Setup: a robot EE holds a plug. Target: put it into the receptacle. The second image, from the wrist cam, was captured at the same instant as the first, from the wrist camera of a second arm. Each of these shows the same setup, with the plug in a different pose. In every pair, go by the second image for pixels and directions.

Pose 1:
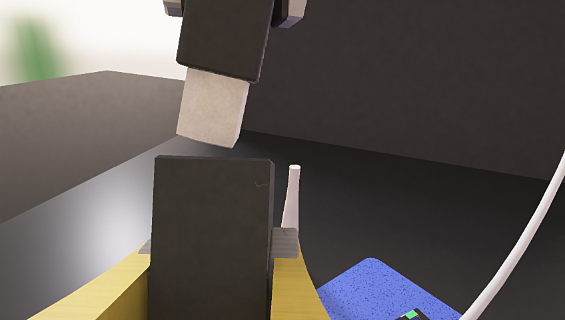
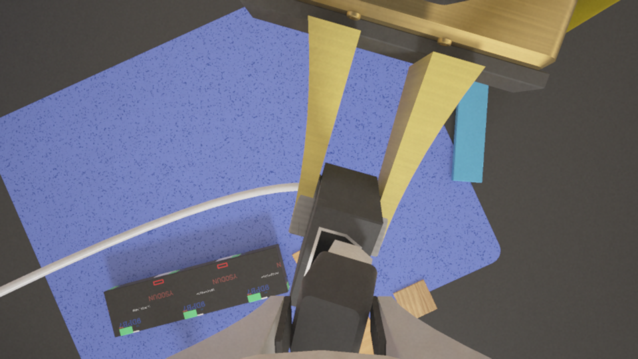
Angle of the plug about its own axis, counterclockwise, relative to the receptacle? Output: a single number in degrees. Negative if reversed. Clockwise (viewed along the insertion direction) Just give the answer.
5
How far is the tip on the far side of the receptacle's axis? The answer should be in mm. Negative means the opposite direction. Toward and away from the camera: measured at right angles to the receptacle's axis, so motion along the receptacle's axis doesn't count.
0.8
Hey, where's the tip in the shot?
(348, 271)

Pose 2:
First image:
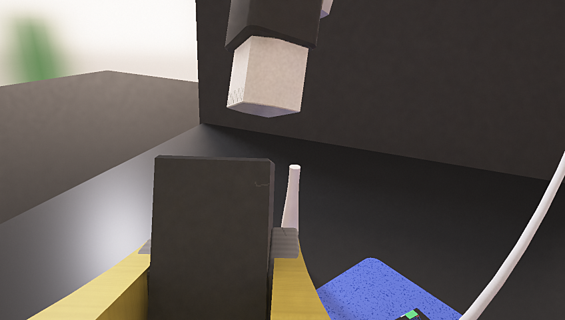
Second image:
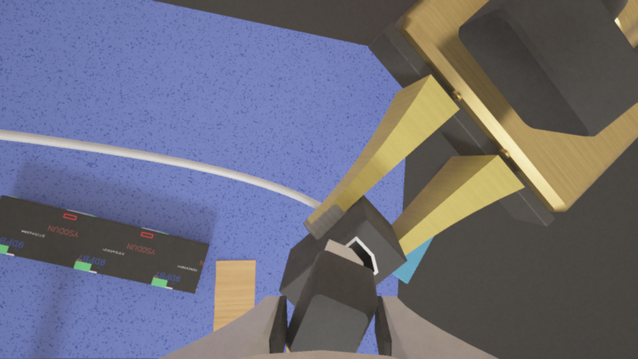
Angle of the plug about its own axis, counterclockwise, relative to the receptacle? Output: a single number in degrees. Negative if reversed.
25
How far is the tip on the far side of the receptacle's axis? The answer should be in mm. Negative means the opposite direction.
-5.8
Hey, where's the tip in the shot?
(336, 271)

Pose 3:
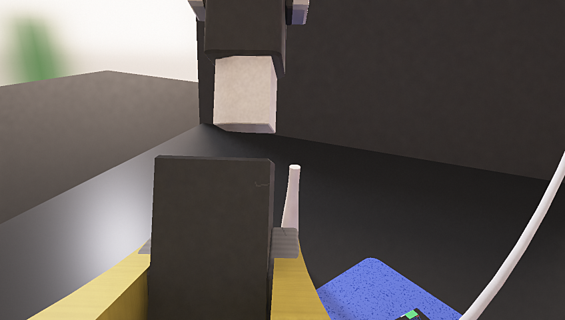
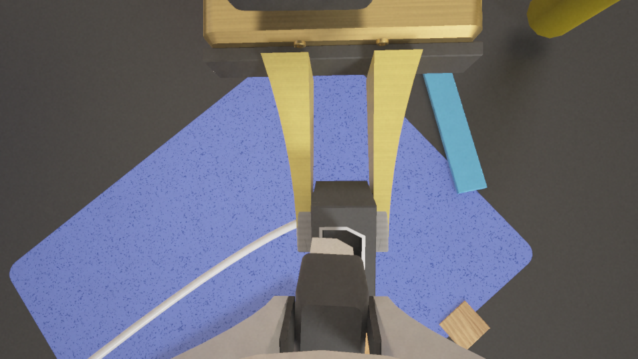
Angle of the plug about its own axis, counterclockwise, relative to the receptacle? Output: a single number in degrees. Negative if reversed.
-3
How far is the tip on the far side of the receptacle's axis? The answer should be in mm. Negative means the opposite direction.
-0.3
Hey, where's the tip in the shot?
(331, 264)

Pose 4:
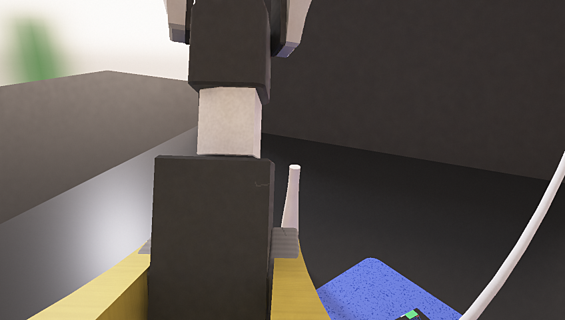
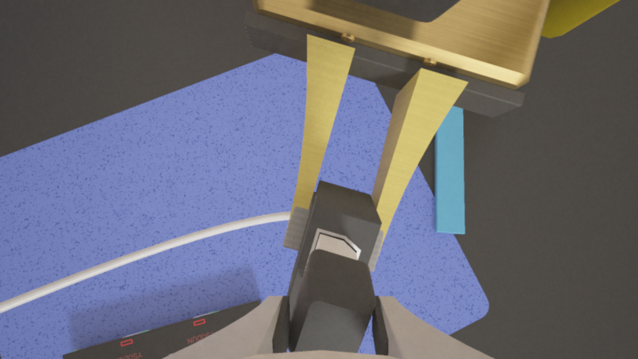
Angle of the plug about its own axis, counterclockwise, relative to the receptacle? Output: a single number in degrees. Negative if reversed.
-1
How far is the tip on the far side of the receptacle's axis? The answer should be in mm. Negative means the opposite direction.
0.1
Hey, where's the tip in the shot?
(331, 264)
